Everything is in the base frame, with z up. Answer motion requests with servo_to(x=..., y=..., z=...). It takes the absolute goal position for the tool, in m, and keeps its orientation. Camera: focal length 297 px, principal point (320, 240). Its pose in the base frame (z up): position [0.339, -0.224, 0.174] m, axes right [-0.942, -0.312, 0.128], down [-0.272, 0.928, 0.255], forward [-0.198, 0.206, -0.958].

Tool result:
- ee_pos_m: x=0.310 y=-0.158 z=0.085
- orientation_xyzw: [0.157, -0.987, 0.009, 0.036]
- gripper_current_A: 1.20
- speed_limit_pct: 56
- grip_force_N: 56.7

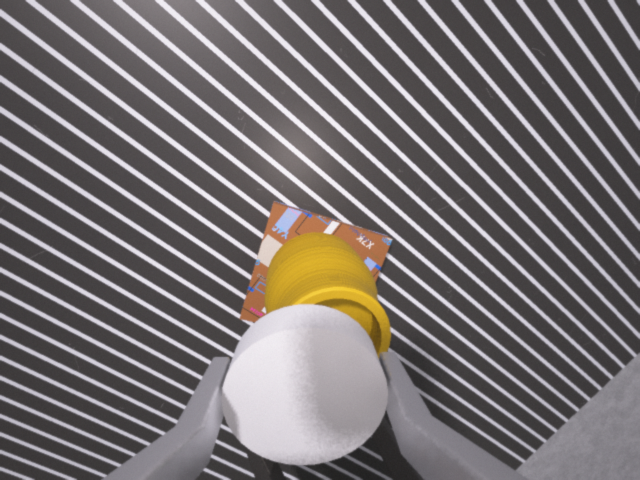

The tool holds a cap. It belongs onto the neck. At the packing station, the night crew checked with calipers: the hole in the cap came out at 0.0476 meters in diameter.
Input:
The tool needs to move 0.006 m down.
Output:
servo_to(x=0.310, y=-0.158, z=0.079)
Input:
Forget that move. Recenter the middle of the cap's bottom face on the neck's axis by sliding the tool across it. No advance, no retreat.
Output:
servo_to(x=0.300, y=-0.166, z=0.085)
